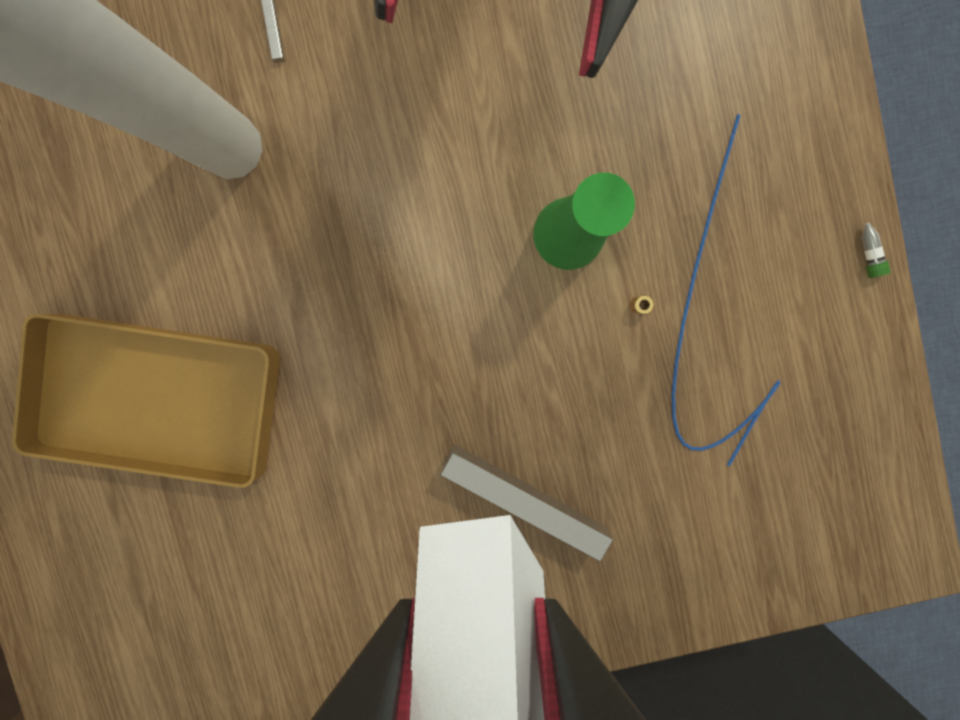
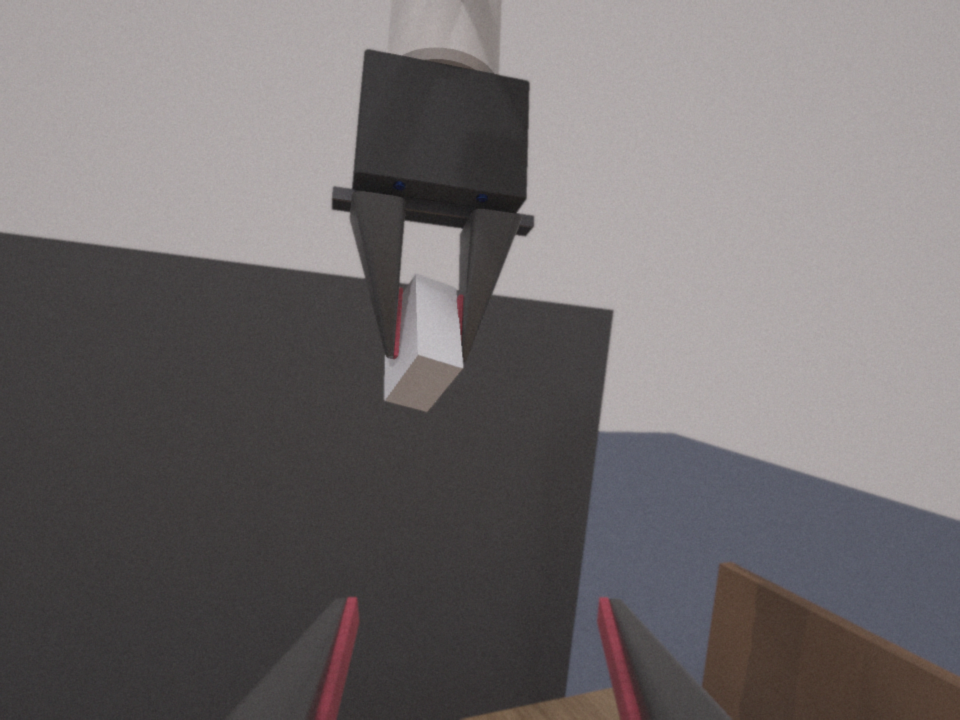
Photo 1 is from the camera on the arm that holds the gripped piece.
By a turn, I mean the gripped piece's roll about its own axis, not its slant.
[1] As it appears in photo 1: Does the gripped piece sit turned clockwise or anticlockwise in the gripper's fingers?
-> Anticlockwise
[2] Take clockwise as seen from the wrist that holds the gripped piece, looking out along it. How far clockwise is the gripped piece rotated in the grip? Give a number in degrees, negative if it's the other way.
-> -17
